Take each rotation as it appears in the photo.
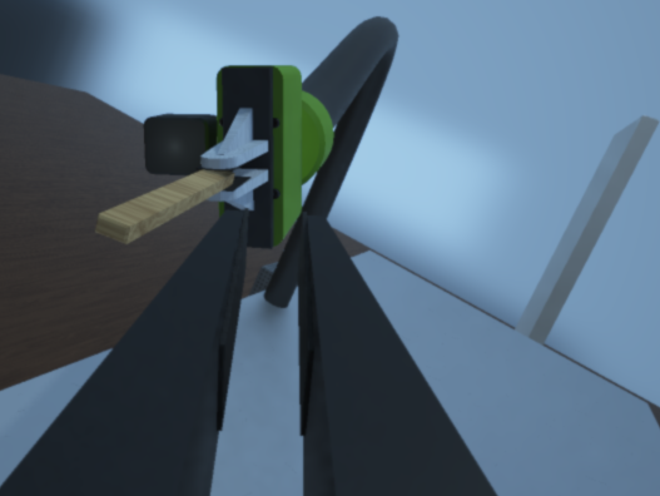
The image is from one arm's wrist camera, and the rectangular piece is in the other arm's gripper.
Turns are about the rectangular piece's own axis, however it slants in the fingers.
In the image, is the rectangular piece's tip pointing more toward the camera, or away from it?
Toward
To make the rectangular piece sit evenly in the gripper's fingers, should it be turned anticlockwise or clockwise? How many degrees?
Anticlockwise, 16 degrees
